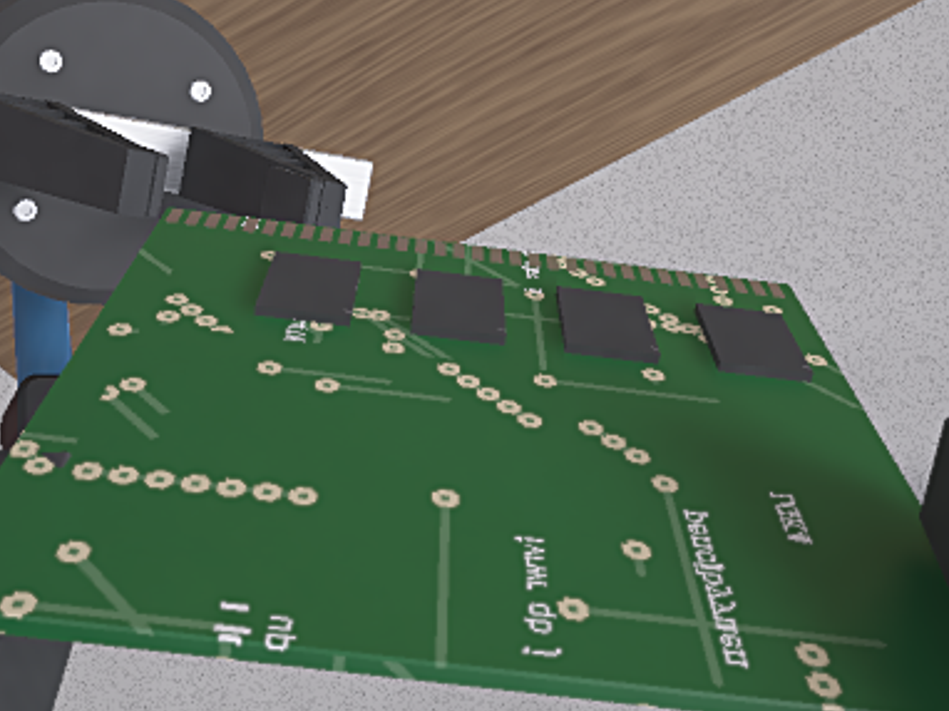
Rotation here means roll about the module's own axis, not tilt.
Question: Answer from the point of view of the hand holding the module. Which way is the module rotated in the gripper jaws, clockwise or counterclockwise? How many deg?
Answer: 11° clockwise
